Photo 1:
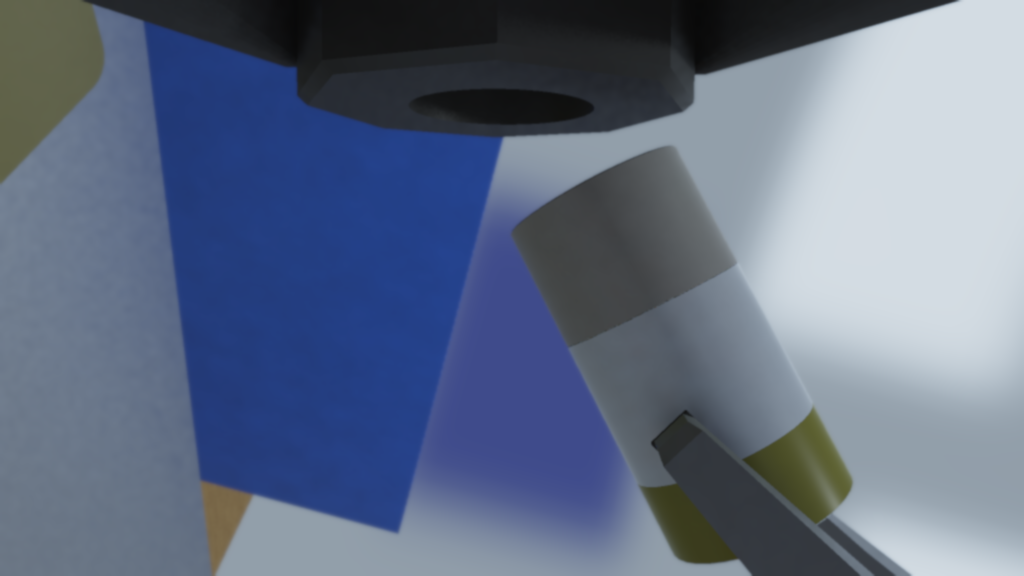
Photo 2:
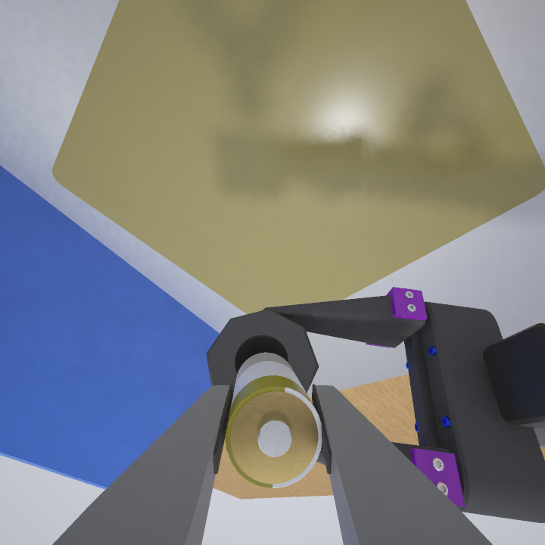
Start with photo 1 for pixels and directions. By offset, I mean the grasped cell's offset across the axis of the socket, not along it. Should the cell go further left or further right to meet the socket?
left
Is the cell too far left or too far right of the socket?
right
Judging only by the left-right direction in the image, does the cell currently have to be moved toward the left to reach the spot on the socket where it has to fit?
Yes
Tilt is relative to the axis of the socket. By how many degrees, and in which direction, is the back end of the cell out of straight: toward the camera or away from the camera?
6°, toward the camera
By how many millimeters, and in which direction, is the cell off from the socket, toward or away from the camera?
3 mm toward the camera
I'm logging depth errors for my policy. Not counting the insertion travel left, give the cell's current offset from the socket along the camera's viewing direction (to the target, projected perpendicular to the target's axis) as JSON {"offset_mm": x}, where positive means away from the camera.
{"offset_mm": -3}
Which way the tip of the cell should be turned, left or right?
It should be turned to the right.
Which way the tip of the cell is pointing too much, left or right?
It points too much to the left.
